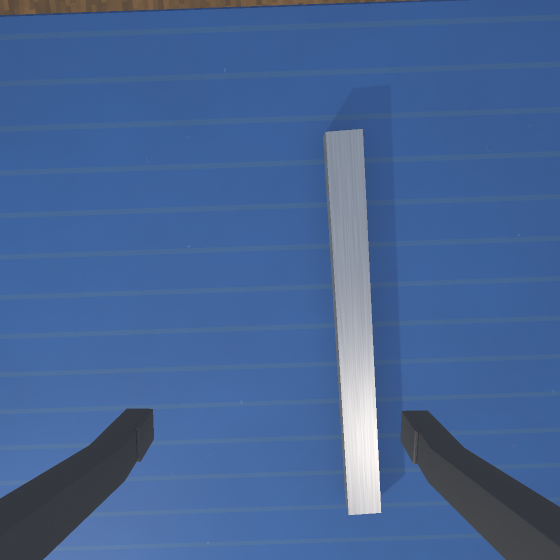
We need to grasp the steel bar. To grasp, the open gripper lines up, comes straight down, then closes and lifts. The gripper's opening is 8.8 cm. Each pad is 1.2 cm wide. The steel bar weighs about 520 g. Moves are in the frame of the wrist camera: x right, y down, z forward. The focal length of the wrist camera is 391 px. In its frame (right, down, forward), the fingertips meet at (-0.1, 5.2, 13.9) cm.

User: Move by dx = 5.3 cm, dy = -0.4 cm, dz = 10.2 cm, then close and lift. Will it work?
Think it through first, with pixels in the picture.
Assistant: Open fingertips: (293, 356) and (435, 357)
Their height above the table: 1.5 cm
Way in: clear.
Between the pads: nothing. They close 0.2 cm short of it.
Answer: No
